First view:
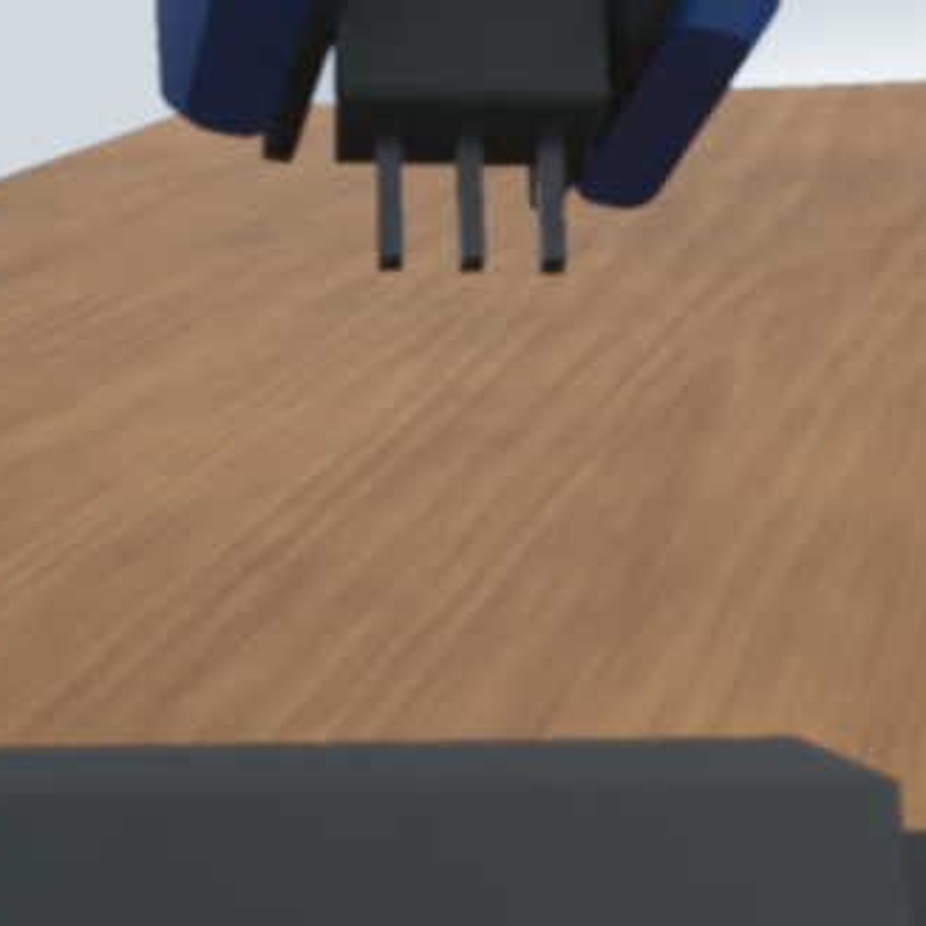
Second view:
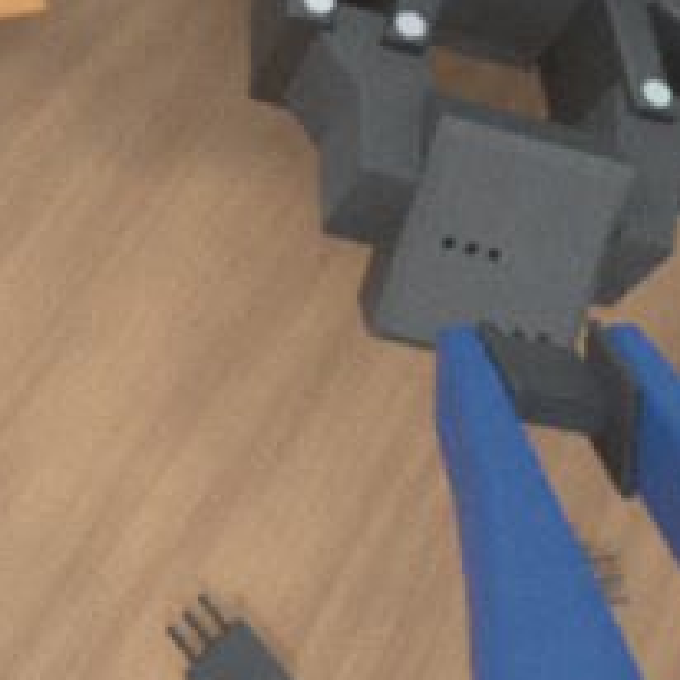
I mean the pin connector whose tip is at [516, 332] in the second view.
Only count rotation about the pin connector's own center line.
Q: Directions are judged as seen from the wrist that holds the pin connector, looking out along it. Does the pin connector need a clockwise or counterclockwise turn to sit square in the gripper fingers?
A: counterclockwise
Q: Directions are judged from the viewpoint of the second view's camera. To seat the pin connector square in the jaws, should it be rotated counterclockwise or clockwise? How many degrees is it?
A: counterclockwise, 12.9 degrees
